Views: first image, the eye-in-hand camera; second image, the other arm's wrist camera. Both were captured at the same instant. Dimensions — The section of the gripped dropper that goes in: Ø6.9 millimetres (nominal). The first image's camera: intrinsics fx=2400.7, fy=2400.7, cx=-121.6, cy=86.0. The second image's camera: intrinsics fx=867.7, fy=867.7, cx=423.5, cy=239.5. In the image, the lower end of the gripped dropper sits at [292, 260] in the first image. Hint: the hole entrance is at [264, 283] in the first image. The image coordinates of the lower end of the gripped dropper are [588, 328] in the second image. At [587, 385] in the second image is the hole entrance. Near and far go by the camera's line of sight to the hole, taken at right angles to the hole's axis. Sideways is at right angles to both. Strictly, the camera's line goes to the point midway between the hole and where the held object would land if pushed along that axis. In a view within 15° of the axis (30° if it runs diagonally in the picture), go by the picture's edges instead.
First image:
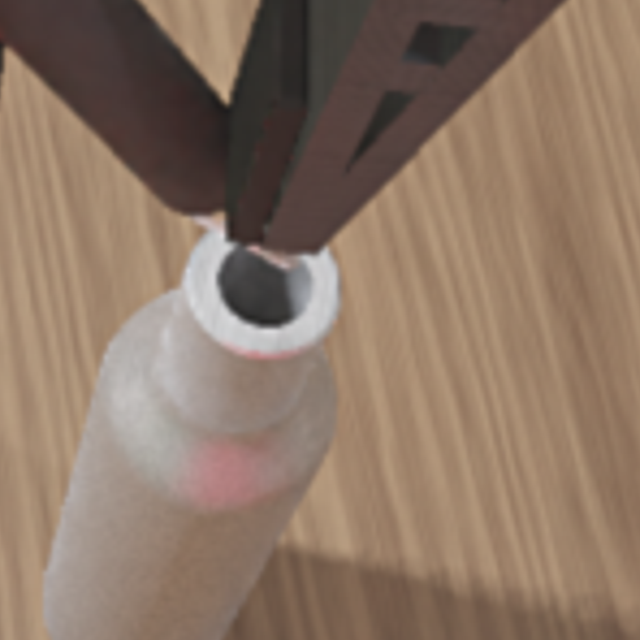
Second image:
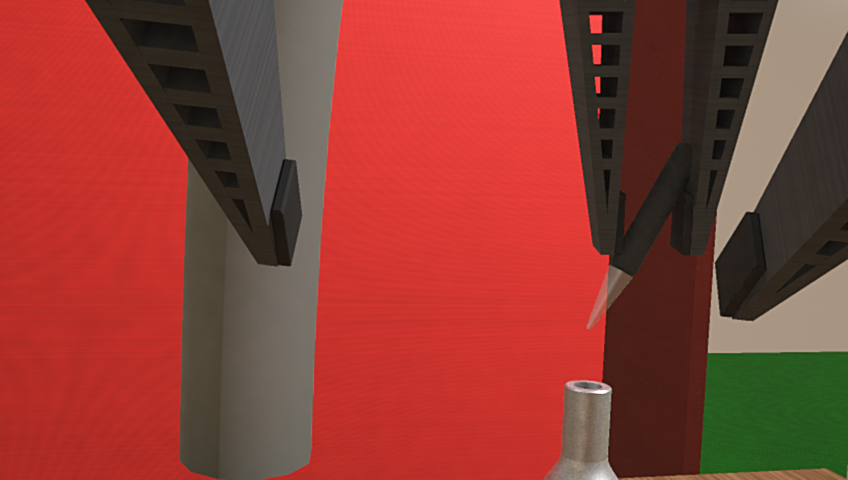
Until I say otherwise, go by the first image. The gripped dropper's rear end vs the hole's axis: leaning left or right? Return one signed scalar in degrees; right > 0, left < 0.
-24.7
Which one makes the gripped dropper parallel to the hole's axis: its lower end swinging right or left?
Left
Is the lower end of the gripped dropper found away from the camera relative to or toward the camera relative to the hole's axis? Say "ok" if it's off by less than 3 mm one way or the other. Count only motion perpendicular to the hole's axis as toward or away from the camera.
Toward
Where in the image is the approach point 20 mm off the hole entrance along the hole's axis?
[307, 179]
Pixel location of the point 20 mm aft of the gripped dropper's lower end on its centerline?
[196, 156]
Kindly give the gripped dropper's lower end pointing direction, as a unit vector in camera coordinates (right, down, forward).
[0.45, 0.40, 0.80]
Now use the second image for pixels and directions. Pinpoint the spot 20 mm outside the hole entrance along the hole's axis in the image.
[591, 310]
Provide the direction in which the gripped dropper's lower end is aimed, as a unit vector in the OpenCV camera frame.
[-0.49, 0.87, 0.03]
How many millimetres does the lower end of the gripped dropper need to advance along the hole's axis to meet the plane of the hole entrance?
14.4 mm
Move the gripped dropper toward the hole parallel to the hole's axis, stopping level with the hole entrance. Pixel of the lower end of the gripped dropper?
[585, 382]
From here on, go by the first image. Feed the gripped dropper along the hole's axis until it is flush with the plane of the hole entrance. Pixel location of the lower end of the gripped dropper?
[262, 330]
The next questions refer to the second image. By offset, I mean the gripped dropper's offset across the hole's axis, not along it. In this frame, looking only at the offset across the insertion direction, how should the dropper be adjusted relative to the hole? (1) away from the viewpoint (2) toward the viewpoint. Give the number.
2
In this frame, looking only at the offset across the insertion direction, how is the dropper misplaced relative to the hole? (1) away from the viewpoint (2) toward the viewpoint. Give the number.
1
